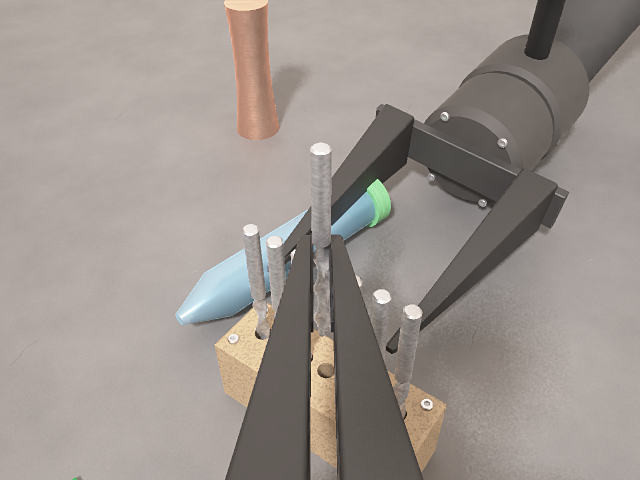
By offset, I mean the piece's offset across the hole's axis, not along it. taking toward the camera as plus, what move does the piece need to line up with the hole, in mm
-1 mm
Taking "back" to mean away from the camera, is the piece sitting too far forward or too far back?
too far forward
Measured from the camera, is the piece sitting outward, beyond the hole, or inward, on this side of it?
Inward
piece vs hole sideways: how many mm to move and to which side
1 mm, right
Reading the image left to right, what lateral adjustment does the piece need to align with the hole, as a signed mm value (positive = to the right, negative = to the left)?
+1 mm
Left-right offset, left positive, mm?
1 mm
